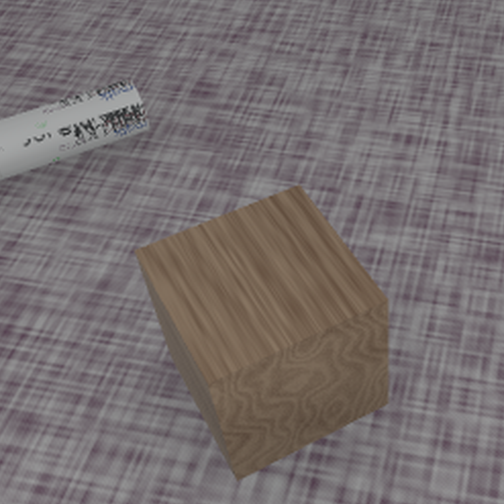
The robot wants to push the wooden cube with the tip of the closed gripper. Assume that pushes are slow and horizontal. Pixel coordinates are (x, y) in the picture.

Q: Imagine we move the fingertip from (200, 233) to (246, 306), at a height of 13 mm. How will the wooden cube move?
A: It slides along with almost no turn.

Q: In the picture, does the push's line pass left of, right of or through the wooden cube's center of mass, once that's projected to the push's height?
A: Through it

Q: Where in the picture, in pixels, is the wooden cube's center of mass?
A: (268, 331)

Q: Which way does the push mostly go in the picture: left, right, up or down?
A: down
